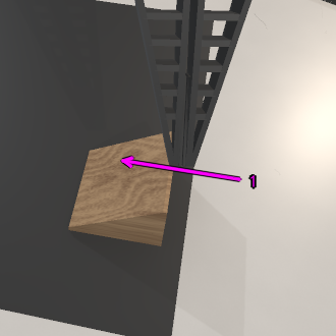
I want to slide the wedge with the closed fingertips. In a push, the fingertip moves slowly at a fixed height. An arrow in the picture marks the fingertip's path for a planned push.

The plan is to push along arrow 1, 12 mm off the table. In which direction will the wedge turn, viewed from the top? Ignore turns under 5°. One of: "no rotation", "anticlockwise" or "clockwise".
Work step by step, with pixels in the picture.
The push goes from (239, 179) to (123, 160).
In the picture, it goes mostly left.
The center of mass is at (136, 187).
The push's line passes above the center of mass.
Pushing left, above the center of mass, turns it counterclockwise.
Answer: anticlockwise
